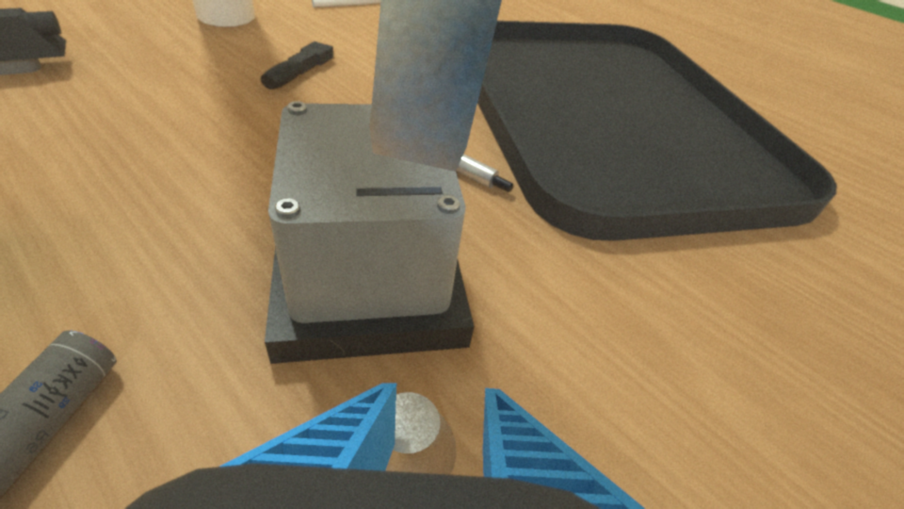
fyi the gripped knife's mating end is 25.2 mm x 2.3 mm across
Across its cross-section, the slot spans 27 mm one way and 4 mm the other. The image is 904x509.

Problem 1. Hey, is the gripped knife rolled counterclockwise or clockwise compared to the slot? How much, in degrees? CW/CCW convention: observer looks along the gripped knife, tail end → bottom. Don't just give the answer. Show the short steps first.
Across its bottom, its midline runs from (373, 152) to (455, 170)
Matched to the slot, that would run from (372, 158) to (455, 164)
So it's rolled about 16° clockwise
Answer: 16 deg clockwise
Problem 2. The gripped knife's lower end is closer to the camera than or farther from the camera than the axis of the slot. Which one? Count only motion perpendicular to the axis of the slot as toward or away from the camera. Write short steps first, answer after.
Bottom at (414, 161), slot at (400, 191)
Gap along the axis ≈ 20.6 mm
Pushed straight in, it lands at (410, 219)
Its miss has a component of 27.8 px closer to the camera
Scale that way ≈ 2.09 px/mm
Offset = 27.8 / 2.09 = 13.3 mm
Answer: Closer
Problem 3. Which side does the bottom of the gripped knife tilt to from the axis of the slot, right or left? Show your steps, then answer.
Bottom at (414, 161)
30 mm back along its center line: (433, 48)
If it were straight, that would be at (421, 49)
The difference has a component of 11.3 px right
At about 4.45 px/mm, that's 11.3 / 4.45 = 2.5 mm
Its tail end leans asin(2.5 / 30) = 5° that way, so its bottom points left
Answer: Left
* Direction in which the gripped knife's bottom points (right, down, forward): [-0.19, 0.73, 0.66]
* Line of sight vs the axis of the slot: 52 deg
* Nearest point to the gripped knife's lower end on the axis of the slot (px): (402, 133)
